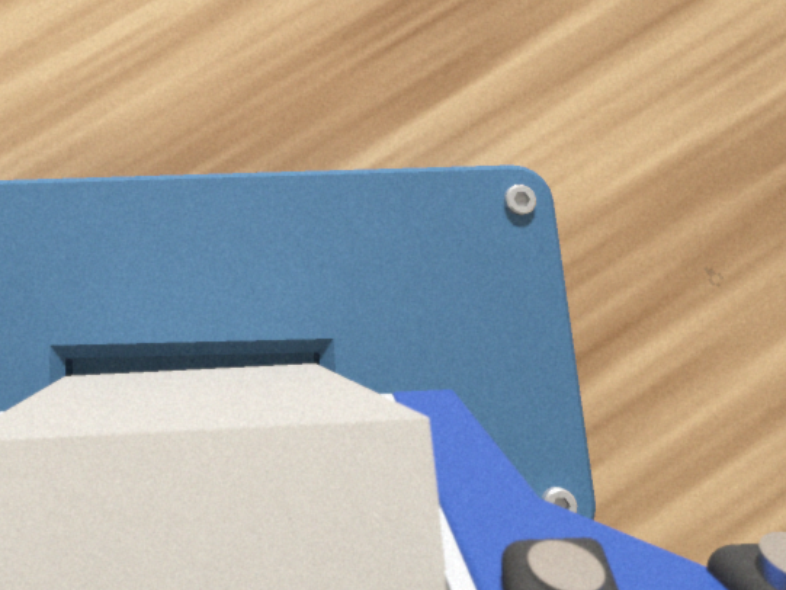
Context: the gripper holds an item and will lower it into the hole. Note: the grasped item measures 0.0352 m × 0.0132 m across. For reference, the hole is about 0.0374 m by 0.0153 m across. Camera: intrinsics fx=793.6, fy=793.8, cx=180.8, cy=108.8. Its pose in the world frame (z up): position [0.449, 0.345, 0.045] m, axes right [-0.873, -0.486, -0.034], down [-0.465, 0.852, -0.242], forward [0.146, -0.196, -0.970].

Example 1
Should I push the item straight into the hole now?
Yes. It's lined up and straight, so slide it straight in.

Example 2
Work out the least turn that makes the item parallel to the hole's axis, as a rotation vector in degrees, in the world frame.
[0, 1, 0]

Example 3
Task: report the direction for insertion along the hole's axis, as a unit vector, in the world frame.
[0.00, 0.00, -1.00]

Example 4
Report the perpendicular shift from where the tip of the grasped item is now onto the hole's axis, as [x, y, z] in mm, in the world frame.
[0.3, -0.5, 0.0]

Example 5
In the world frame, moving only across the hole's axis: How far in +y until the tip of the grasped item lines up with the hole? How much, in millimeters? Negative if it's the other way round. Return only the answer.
-0.5

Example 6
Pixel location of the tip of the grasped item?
(192, 419)

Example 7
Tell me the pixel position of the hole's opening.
(192, 412)

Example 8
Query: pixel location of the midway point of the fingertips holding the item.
(197, 461)

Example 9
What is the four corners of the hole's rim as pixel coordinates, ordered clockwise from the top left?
(63, 359), (320, 352), (328, 467), (61, 472)

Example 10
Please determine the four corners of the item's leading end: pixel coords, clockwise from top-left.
(65, 376), (315, 363), (324, 464), (66, 477)

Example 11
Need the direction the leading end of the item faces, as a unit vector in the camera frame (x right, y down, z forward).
[0.01, 0.24, 0.97]

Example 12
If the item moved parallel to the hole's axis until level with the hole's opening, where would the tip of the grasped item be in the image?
(193, 416)

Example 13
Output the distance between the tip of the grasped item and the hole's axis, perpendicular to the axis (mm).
0.6 mm
